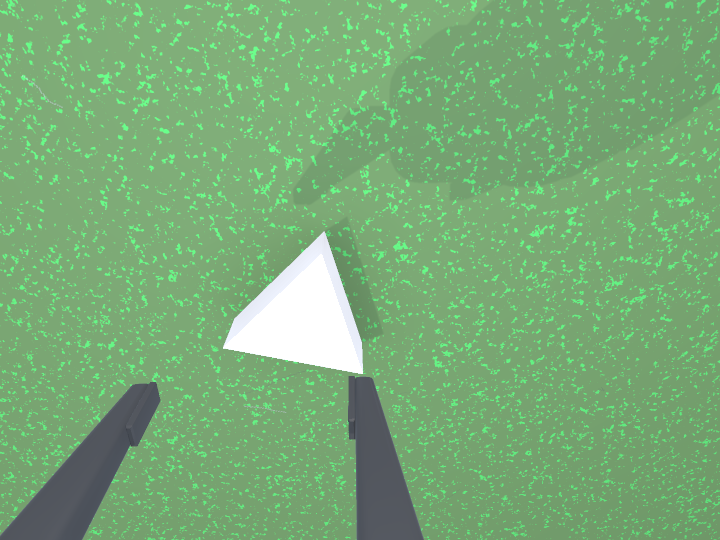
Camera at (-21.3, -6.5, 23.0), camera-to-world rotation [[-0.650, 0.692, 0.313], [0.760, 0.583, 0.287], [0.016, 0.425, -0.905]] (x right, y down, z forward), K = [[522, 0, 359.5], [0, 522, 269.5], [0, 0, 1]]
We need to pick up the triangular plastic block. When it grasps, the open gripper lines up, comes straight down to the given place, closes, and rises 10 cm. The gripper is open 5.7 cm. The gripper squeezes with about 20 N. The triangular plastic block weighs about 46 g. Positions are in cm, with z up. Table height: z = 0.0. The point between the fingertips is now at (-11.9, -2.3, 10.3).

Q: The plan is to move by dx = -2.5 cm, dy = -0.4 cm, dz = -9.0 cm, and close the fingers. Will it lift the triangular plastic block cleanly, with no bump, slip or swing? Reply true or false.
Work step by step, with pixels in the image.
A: Open fingertips: (247, 221) and (377, 217)
Their height above the table: 1.3 cm
Way in: clear.
Between the pads: nothing. They close 0.7 cm to the side of it.
Answer: false

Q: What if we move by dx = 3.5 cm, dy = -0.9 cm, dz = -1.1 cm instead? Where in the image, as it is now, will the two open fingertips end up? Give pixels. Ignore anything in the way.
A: (89, 422) and (259, 417)

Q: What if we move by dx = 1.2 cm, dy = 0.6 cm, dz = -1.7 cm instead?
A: (170, 390) and (338, 385)

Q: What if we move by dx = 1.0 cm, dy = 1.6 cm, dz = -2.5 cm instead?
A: (205, 387) and (364, 383)
